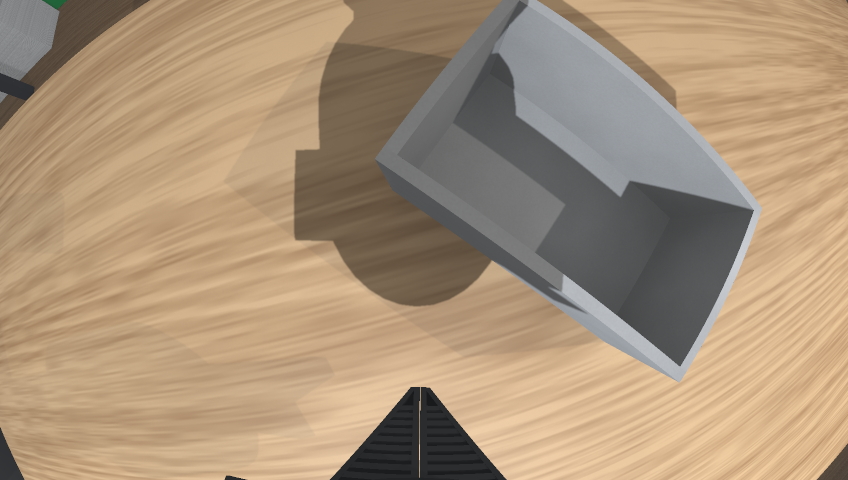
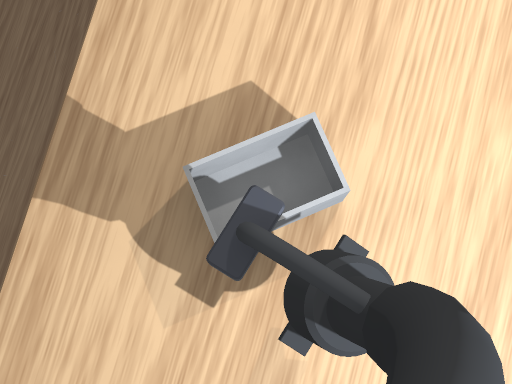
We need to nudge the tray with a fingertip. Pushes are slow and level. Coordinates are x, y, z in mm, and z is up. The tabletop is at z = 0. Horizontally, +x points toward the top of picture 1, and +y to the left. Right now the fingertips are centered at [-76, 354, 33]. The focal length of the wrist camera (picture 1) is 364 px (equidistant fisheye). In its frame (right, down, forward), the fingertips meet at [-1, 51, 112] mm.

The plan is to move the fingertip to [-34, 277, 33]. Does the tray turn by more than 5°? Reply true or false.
true
